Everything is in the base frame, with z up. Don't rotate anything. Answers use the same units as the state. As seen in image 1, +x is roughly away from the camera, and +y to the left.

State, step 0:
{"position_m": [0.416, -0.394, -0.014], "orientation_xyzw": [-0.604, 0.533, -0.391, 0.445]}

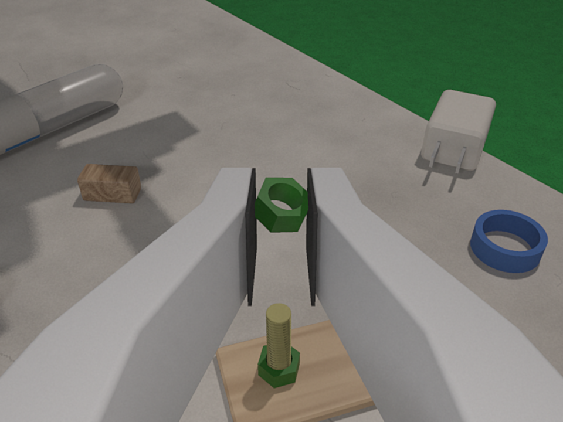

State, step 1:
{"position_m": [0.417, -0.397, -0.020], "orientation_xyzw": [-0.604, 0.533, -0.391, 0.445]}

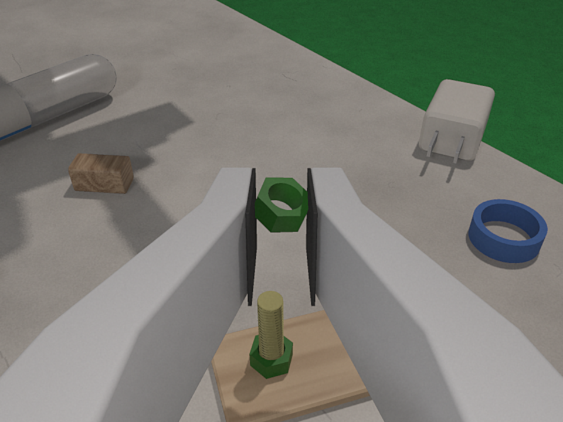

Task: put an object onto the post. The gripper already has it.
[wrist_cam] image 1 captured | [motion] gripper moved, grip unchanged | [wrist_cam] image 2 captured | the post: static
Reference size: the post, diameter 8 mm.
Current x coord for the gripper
0.417
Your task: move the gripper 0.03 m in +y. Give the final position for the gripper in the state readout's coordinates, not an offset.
[0.417, -0.367, -0.020]
